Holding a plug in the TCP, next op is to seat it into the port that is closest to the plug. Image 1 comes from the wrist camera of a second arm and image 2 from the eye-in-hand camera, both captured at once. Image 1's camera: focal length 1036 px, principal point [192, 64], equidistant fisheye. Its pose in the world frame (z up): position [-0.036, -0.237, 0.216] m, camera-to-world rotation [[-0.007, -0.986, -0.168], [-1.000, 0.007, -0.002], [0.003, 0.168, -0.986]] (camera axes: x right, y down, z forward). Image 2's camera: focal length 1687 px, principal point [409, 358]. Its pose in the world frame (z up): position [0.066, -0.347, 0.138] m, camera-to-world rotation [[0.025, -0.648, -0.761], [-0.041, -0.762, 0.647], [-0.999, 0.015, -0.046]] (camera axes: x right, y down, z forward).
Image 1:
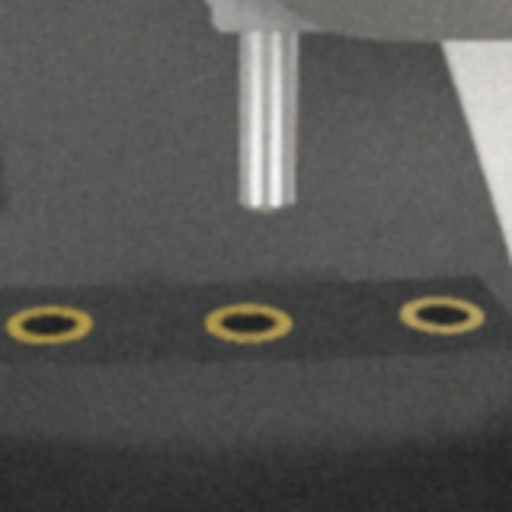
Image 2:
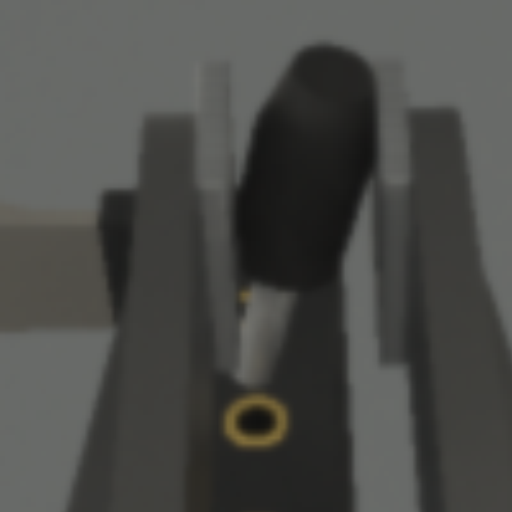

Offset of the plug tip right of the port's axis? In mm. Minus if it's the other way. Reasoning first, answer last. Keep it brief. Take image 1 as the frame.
Leading end at [266, 210], port at [248, 323]
Gap along the axis ≈ 8.9 mm
Pushed straight in, it lands at [265, 323]
Its miss has a component of 16.6 px right
Scale that way ≈ 13.47 px/mm
Offset = 16.6 / 13.47 = 1.2 mm
Answer: 1.2

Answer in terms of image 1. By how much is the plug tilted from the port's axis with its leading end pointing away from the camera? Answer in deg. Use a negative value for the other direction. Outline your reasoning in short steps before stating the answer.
If it were straight, the plug would be seen about 72° from end-on
It's seen about 85° from end-on
Its rear end leans 85 - 72 = 13° farther from the camera, so its leading end points closer to the camera
Answer: -13
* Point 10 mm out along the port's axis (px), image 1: [249, 195]
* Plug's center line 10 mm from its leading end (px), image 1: [267, 70]
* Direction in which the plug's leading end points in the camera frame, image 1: [-0.01, 1.00, -0.05]
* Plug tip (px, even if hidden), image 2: [251, 374]
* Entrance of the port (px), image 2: [256, 421]
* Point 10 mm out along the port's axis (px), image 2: [251, 357]
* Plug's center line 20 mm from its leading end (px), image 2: [290, 232]
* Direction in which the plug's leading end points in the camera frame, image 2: [-0.24, 0.63, 0.74]
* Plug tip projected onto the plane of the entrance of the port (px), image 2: [255, 431]
